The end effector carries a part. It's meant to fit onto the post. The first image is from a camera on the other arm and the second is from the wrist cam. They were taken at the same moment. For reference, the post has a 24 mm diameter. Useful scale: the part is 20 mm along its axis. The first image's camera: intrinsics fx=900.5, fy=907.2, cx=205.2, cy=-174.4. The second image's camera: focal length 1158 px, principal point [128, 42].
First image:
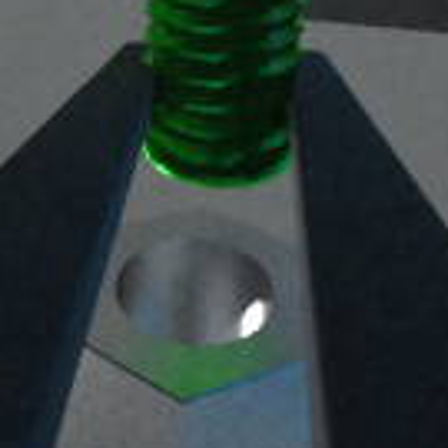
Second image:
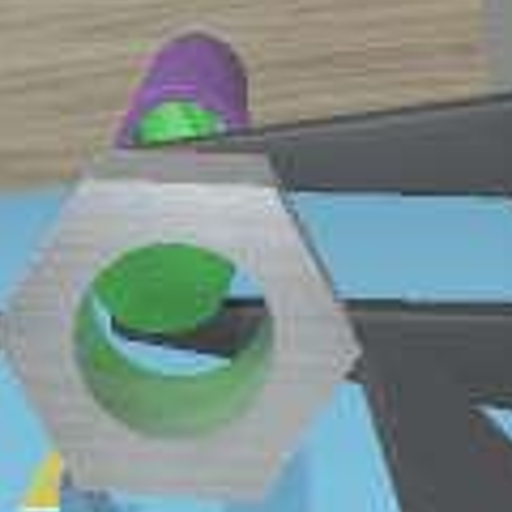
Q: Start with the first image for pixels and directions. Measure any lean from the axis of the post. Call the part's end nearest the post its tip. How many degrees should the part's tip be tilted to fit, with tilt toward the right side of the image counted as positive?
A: -1.6°

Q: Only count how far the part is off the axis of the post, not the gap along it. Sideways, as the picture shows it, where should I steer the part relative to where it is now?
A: Further right

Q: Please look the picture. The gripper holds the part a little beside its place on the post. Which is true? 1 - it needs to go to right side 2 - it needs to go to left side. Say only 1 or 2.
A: 1

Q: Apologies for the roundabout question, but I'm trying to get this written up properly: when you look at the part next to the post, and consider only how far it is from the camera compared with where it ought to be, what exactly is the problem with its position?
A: It's too close to the camera
